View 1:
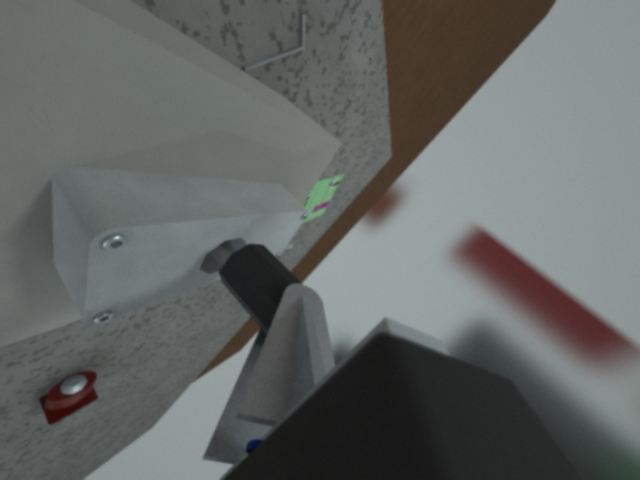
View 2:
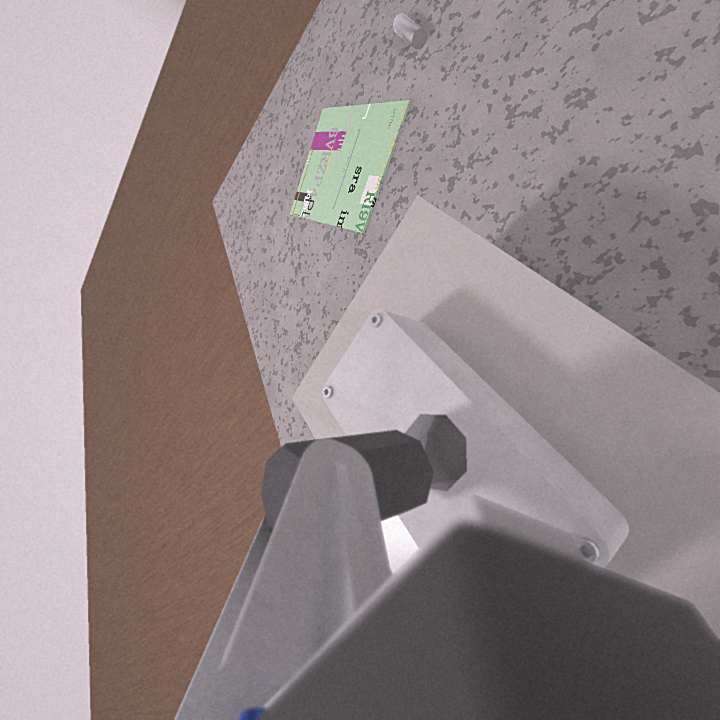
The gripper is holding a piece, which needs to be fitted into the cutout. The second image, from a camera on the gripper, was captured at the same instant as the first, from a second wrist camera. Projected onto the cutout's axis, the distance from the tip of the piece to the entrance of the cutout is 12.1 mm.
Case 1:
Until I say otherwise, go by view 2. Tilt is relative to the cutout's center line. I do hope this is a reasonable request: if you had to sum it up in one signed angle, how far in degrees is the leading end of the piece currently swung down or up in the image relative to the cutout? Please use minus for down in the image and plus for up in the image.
+2°
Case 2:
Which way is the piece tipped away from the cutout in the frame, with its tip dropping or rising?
rising
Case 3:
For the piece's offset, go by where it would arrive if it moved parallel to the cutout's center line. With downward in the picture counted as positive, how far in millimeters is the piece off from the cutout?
+5 mm
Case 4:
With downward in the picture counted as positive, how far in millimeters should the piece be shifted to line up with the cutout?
-5 mm
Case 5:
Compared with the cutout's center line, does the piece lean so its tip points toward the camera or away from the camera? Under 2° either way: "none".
toward
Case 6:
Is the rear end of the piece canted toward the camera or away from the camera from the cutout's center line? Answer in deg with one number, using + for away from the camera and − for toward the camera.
3
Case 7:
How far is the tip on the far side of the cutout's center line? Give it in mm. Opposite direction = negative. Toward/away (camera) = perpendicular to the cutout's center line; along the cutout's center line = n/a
6
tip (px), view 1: (242, 261)
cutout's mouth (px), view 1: (225, 256)
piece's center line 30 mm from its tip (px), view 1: (278, 301)
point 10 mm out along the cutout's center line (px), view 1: (235, 268)
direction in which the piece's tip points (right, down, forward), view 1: [-0.72, -0.63, 0.30]
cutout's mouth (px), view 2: (433, 451)
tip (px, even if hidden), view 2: (402, 470)
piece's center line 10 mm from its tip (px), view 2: (383, 474)
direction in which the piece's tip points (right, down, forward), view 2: [0.71, 0.04, 0.70]
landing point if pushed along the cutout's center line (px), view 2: (421, 466)
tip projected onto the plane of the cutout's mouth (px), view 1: (229, 246)
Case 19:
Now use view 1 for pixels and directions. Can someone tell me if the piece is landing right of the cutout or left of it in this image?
It's landing right of it.
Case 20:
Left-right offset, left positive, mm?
-5 mm
